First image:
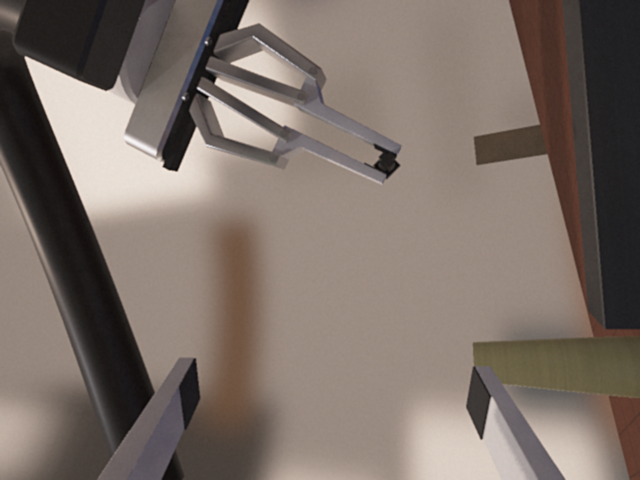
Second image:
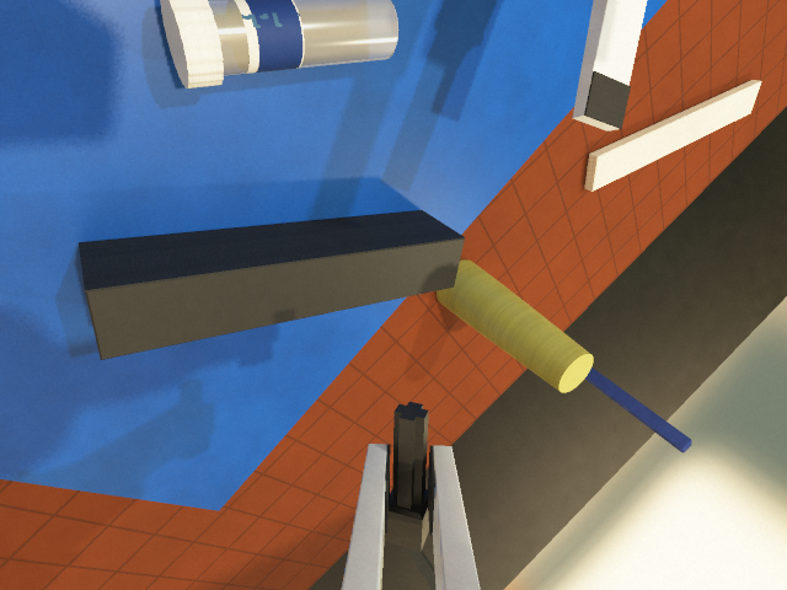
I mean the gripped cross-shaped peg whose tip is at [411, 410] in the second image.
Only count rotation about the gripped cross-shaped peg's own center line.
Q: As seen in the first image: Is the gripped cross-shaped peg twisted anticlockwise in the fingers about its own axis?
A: no
